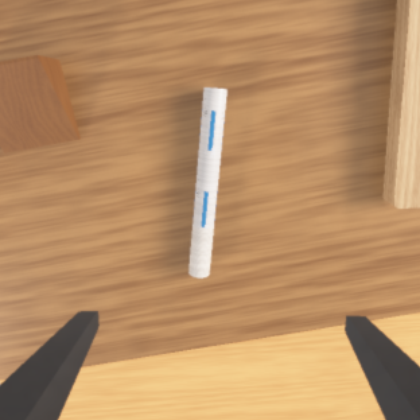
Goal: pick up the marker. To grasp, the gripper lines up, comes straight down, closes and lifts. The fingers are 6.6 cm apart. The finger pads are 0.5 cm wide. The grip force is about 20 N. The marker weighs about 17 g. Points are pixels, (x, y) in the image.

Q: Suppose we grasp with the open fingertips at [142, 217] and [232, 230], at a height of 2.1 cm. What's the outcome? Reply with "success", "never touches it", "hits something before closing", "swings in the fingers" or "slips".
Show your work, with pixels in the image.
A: Way in: clear.
Between the pads: nothing. They close 0.5 cm short of it.
Answer: never touches it
